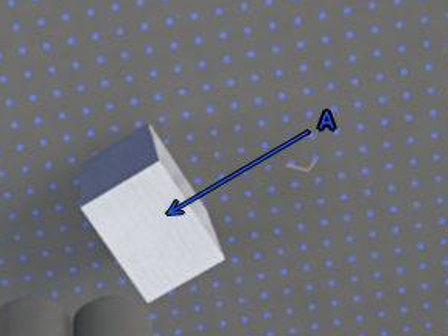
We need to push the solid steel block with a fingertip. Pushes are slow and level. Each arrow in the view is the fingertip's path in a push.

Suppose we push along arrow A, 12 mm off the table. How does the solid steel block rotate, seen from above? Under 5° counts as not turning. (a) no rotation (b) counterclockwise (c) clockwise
c
